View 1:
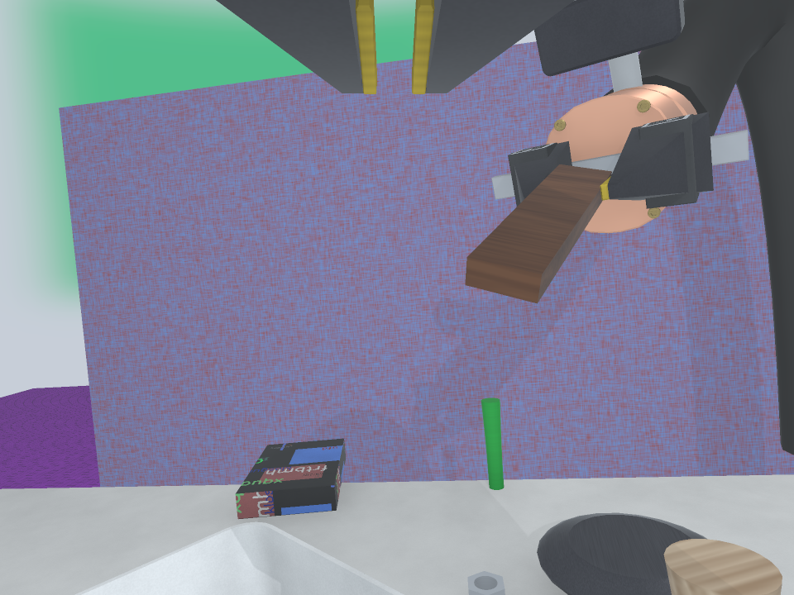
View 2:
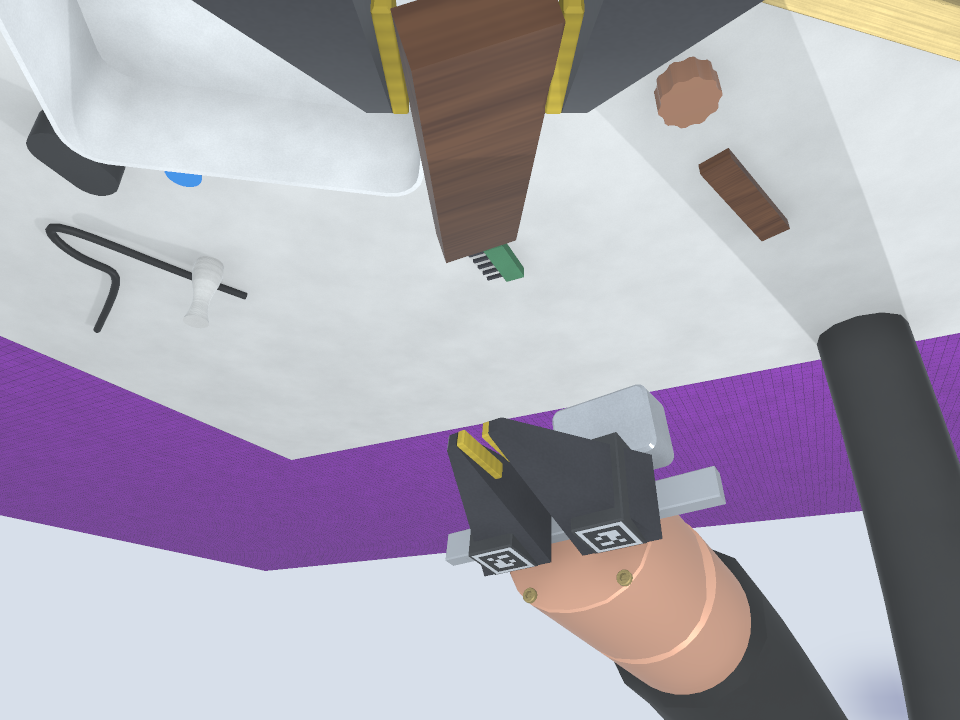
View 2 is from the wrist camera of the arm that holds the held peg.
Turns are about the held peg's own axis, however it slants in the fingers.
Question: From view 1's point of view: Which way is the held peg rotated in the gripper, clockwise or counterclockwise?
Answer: clockwise
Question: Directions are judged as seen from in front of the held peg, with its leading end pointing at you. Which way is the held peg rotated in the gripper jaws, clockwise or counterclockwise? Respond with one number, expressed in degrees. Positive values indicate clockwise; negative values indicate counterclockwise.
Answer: +19
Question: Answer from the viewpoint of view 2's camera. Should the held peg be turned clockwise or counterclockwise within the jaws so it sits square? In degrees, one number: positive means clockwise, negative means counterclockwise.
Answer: +19
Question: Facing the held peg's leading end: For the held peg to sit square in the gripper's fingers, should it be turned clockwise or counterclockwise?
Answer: counterclockwise
